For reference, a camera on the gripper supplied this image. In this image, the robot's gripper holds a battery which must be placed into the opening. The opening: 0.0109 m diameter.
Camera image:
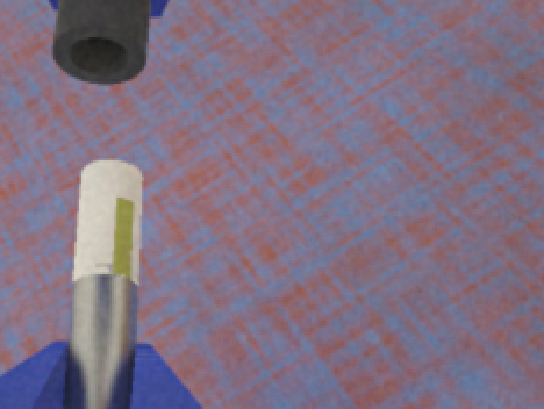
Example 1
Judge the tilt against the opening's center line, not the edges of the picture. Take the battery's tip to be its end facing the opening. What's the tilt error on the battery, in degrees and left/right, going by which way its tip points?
2° left

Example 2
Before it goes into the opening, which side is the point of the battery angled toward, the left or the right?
It's angled toward the left.

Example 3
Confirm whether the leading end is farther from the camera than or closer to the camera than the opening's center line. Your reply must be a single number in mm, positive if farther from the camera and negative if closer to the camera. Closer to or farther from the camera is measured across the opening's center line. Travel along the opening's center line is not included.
3.0

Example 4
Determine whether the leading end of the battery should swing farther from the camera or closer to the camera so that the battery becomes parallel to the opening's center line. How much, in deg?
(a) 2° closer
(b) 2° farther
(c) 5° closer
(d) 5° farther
c

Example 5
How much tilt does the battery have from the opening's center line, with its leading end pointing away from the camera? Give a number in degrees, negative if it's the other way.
5

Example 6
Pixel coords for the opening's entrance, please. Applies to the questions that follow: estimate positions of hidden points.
[99, 56]

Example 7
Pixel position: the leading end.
[112, 175]

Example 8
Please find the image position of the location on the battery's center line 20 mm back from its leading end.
[106, 280]

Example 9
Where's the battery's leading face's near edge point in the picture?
[114, 158]

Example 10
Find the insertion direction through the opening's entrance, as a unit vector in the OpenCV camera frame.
[0.07, -0.92, 0.39]

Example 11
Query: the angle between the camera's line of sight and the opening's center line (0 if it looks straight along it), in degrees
53

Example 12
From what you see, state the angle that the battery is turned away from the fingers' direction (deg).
54

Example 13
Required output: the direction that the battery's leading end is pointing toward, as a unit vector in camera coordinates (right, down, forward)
[0.04, -0.89, 0.46]

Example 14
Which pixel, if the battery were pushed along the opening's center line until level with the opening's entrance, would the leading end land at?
[122, 69]

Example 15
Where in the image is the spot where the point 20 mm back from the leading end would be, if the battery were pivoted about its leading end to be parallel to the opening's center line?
[101, 284]
